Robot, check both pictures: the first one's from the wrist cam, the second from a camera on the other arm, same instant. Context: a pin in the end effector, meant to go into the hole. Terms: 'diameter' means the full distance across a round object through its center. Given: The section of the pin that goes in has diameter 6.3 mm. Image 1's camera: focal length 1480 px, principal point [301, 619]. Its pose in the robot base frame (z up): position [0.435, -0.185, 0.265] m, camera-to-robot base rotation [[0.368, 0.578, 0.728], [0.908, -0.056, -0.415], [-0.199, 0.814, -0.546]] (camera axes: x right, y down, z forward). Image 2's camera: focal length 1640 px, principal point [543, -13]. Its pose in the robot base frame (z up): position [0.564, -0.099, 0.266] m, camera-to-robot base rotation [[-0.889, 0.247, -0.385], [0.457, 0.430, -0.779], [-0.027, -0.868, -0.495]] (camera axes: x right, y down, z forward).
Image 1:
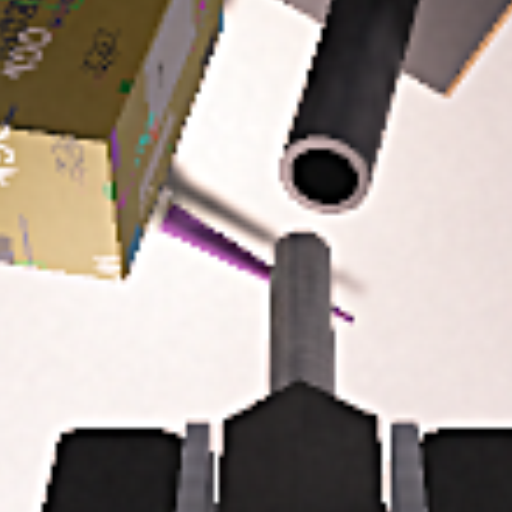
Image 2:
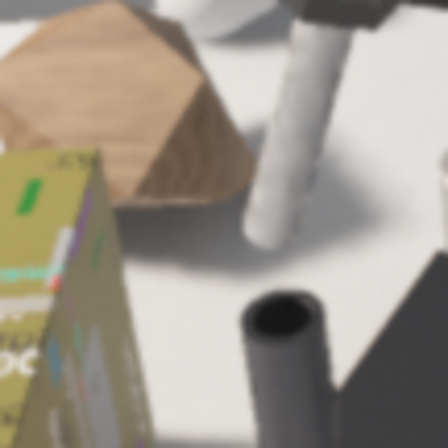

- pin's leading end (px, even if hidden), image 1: [301, 253]
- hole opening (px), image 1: [324, 176]
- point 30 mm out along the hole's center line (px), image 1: [265, 374]
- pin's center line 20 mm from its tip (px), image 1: [301, 348]
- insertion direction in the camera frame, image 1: [0.20, -0.81, 0.55]
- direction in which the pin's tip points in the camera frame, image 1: [0.00, -0.64, 0.77]
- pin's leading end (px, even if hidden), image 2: [270, 233]
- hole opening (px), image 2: [282, 316]
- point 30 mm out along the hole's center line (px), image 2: [253, 104]
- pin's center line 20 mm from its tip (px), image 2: [303, 112]
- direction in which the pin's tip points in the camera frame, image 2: [-0.28, 0.74, 0.61]
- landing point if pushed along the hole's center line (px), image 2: [281, 316]
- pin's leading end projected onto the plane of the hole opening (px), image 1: [323, 177]
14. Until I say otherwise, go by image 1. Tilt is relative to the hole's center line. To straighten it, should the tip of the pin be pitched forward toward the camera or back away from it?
The tip should be pitched forward toward the camera.
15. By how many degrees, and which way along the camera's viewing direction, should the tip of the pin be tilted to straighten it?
18.7° toward the camera
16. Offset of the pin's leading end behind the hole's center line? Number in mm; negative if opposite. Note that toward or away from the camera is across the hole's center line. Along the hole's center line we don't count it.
0.1
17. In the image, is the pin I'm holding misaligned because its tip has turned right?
No
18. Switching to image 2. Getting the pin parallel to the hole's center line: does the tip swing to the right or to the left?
right
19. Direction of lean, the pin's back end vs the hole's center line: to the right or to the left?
right
